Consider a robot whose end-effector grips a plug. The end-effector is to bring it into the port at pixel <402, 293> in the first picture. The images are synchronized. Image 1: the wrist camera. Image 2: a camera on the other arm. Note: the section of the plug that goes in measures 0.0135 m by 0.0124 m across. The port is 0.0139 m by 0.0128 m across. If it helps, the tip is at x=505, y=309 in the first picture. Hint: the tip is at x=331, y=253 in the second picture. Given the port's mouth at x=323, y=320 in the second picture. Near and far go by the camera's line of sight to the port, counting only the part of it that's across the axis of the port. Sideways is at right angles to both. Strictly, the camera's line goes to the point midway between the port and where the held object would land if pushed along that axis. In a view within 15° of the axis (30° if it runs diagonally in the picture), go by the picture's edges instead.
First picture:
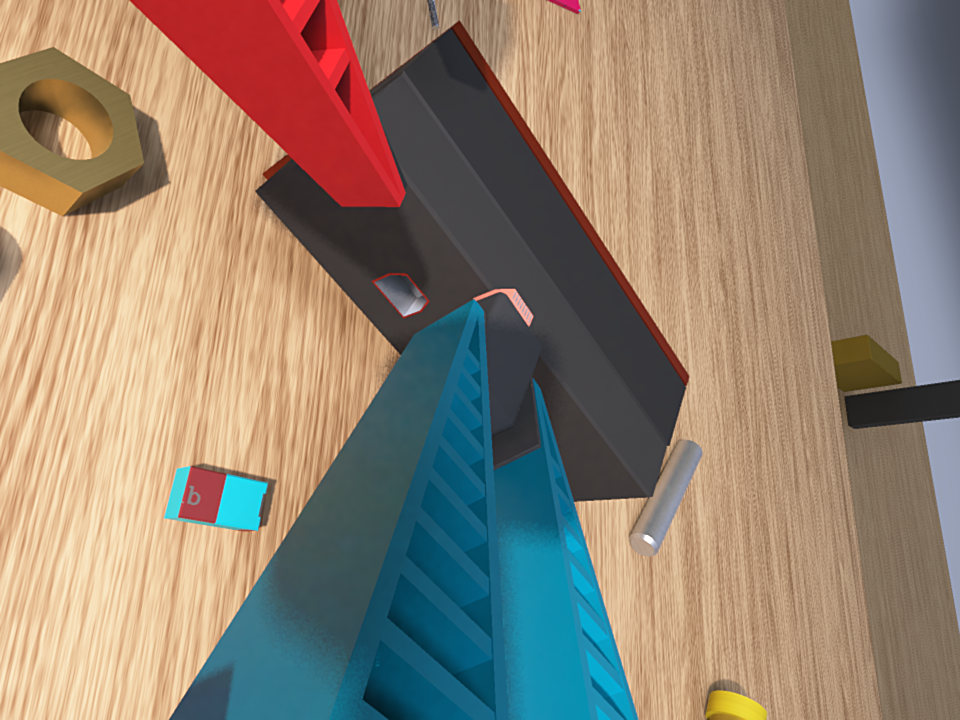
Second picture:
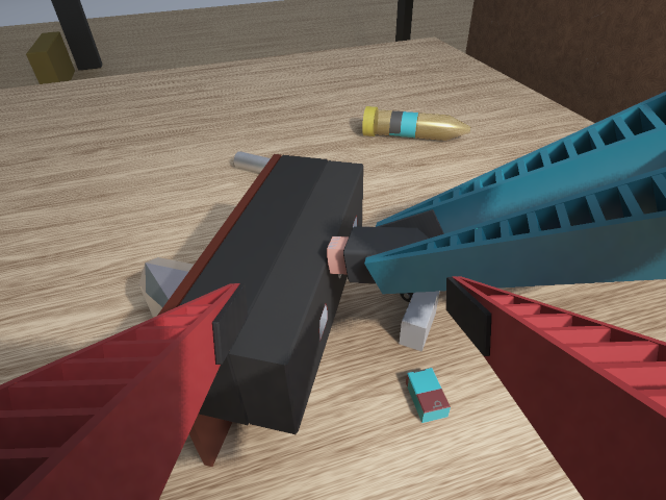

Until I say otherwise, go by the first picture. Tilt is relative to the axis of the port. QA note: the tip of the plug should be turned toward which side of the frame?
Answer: Right

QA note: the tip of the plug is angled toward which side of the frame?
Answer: Left

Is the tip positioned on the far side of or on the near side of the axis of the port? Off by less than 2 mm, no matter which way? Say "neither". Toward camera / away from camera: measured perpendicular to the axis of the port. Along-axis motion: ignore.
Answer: near side

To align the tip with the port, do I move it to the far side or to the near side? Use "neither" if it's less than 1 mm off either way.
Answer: far side

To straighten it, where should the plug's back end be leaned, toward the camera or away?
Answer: It should be leaned away from the camera.
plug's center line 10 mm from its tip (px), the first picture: x=495, y=331
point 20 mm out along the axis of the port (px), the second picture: x=364, y=328
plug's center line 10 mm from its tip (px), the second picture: x=352, y=254
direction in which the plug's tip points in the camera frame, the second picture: [-0.95, -0.03, 0.30]
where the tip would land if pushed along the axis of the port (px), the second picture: x=329, y=253
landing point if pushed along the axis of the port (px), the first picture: x=507, y=306

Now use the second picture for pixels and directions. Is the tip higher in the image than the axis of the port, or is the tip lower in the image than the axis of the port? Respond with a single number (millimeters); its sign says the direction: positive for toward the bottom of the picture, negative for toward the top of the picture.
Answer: -31.4
